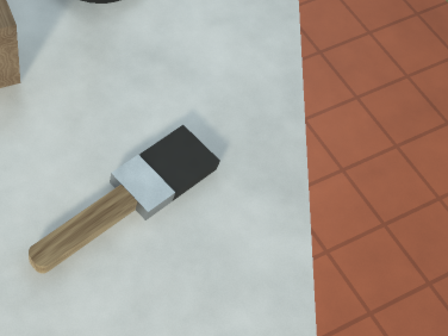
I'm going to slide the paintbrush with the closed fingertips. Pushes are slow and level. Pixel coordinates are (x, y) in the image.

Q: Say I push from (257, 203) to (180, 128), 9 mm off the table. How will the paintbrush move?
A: It slides, and turns counterclockwise by about 30° (seen from above).
